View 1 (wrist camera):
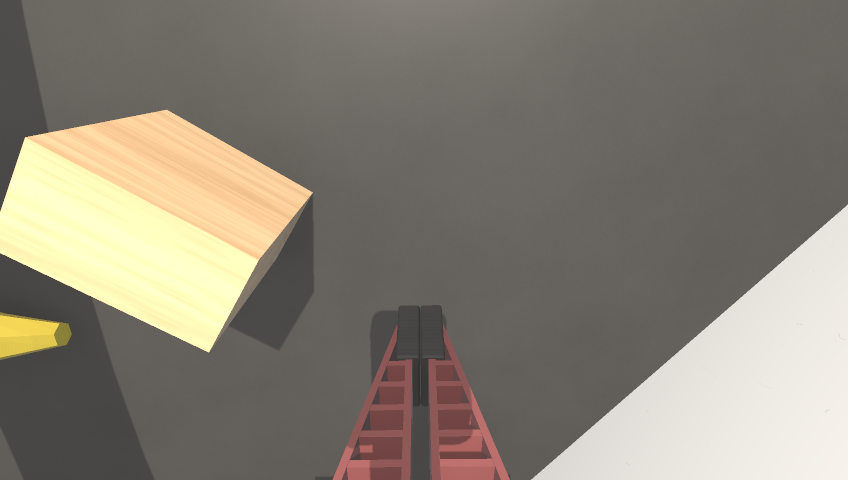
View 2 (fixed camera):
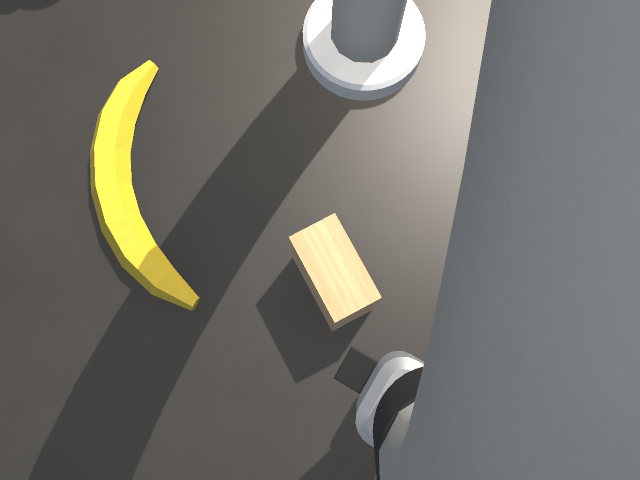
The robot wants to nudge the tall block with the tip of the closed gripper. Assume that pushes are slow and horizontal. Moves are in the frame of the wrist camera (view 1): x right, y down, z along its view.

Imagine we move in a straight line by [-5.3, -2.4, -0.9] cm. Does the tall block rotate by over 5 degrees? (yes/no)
no
